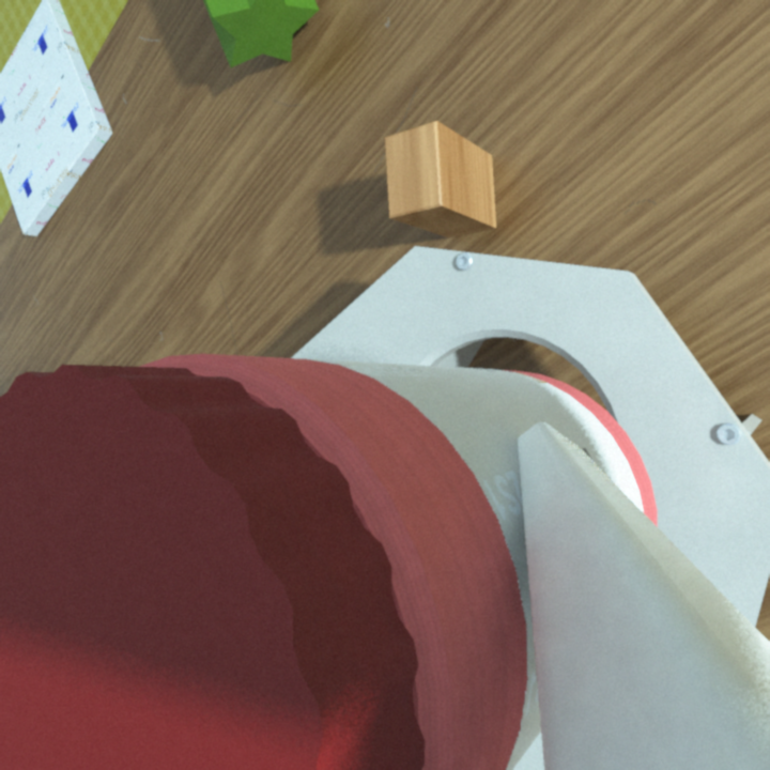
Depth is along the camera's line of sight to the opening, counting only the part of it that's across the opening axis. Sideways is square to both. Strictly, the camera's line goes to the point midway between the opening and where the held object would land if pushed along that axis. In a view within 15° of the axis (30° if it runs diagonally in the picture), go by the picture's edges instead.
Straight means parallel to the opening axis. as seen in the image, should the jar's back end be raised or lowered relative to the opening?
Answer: it should be lowered.

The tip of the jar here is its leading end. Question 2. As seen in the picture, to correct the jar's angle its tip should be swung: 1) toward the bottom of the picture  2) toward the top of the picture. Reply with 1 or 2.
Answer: 2

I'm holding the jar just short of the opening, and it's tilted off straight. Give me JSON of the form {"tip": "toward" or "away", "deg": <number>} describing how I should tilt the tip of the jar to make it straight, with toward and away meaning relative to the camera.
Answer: {"tip": "toward", "deg": 2}

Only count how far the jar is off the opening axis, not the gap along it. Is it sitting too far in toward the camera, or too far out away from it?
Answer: Too far in toward the camera

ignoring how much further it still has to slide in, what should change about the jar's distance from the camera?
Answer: make it farther

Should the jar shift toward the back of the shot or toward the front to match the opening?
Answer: Toward the back

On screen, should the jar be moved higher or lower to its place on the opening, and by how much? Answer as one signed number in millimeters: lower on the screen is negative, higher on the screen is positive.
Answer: +13.8 mm

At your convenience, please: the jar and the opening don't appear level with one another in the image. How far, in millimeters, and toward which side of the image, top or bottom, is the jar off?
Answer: Toward the bottom, 13.8 mm

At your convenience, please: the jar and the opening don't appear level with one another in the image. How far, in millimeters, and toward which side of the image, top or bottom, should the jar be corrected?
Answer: Toward the top, 13.8 mm
